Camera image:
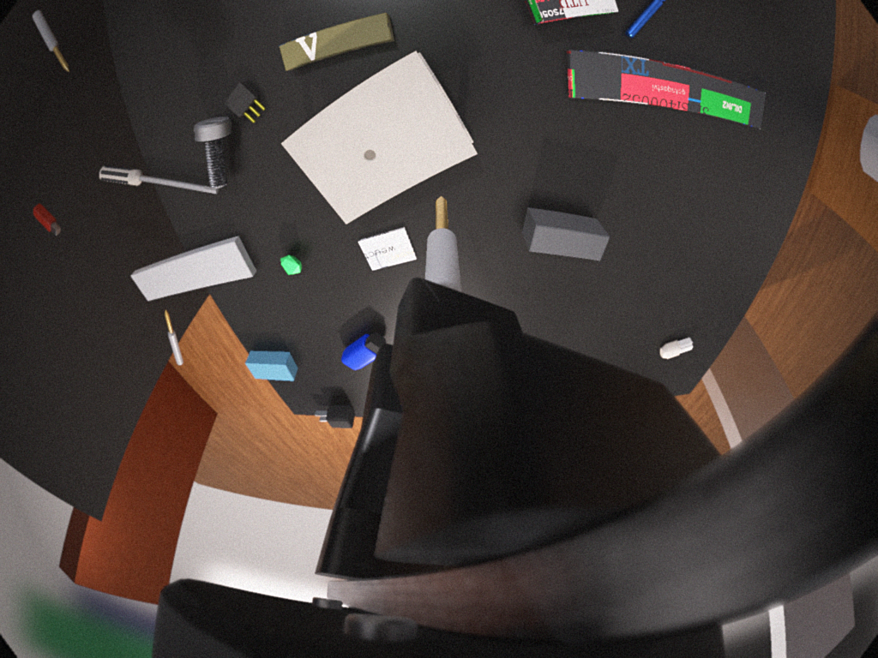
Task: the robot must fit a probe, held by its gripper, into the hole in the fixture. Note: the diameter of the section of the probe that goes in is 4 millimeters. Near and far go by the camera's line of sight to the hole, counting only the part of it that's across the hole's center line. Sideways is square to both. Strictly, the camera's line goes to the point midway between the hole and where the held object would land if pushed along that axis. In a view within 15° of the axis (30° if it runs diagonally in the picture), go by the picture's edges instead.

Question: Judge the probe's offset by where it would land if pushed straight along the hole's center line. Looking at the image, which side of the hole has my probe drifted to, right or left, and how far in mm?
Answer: Right, 35.2 mm
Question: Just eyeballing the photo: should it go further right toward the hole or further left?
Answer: It should go further left.
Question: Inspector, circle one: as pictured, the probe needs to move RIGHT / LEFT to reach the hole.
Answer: Left
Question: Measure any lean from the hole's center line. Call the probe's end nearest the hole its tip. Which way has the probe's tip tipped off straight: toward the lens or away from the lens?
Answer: Away from the lens, by 3°.
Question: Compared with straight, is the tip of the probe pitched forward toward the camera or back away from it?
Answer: The tip is pitched back away from the camera.
